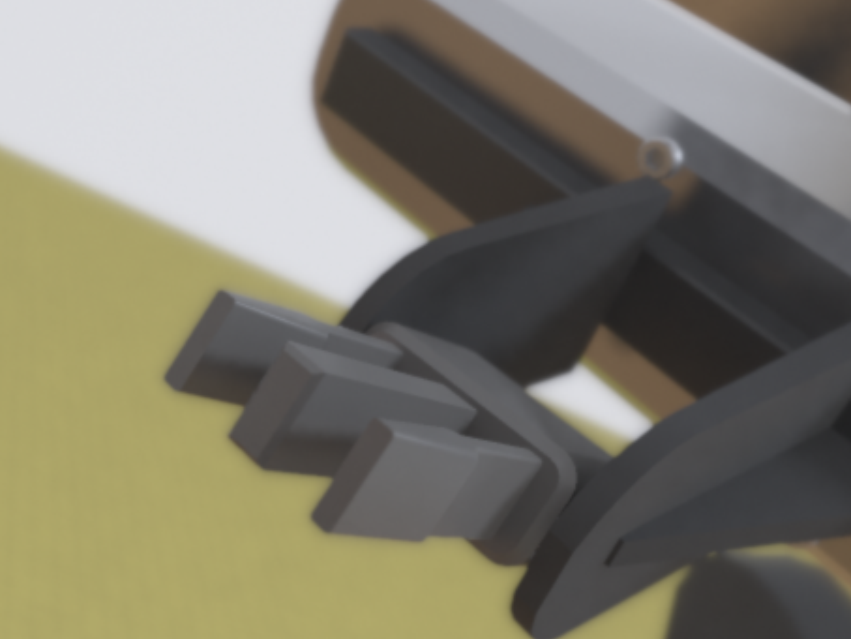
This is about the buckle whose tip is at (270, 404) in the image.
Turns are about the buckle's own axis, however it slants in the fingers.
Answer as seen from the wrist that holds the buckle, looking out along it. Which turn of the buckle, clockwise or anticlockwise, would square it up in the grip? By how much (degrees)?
Anticlockwise, 4.4 deg

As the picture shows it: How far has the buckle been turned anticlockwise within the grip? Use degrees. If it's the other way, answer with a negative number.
+4.4

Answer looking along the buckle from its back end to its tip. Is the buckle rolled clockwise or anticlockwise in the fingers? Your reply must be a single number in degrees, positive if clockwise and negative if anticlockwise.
+4.4

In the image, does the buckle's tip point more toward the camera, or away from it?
Toward
